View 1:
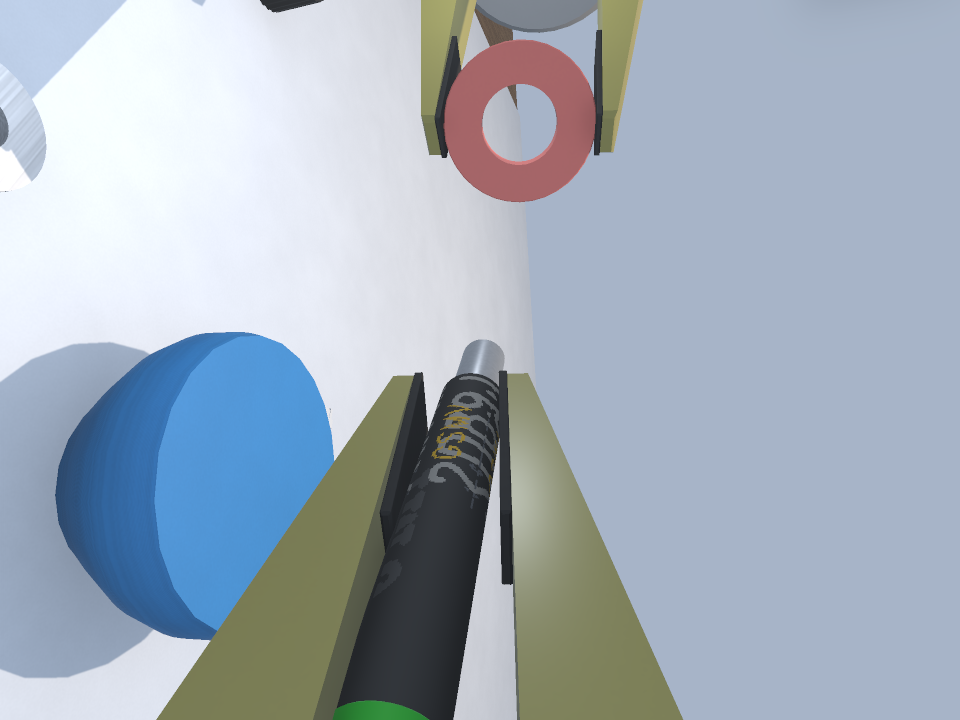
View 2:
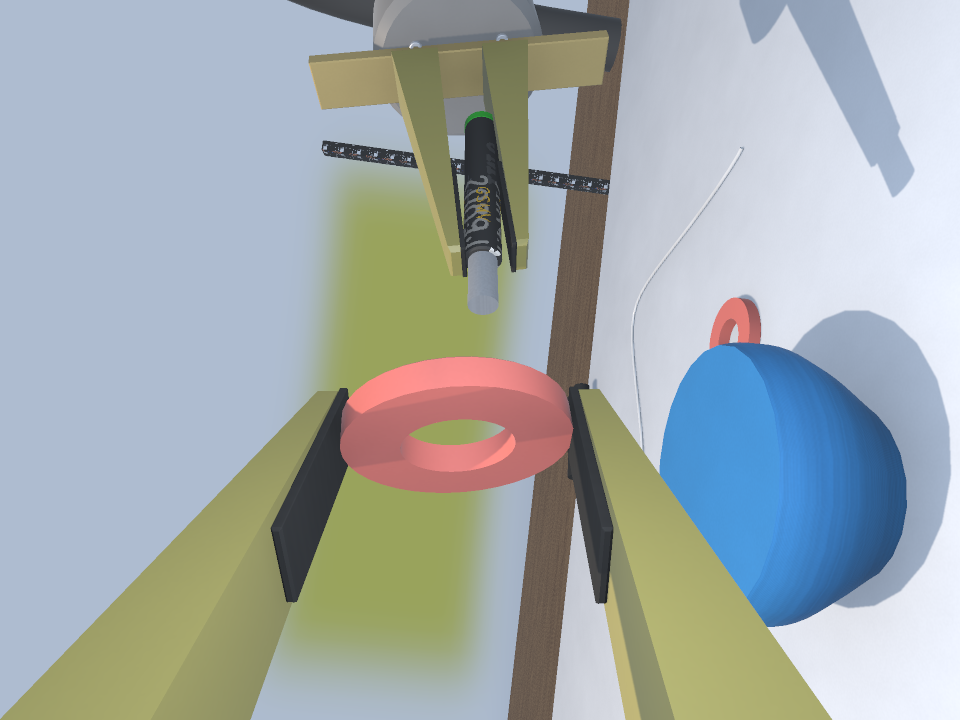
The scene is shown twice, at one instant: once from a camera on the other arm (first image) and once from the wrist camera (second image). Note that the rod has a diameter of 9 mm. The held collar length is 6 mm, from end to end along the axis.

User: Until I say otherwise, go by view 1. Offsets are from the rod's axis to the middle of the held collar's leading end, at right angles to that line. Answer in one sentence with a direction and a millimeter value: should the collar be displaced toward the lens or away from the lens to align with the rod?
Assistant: It should be displaced 39.6 mm away from the lens.
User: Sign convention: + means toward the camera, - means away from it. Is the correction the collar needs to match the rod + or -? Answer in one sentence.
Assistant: The correction is -.
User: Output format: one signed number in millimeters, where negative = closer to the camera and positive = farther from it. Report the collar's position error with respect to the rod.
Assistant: -39.6
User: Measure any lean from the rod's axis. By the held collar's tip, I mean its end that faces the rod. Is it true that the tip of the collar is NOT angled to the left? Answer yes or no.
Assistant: yes
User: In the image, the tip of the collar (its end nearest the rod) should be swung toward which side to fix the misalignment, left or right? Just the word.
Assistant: left
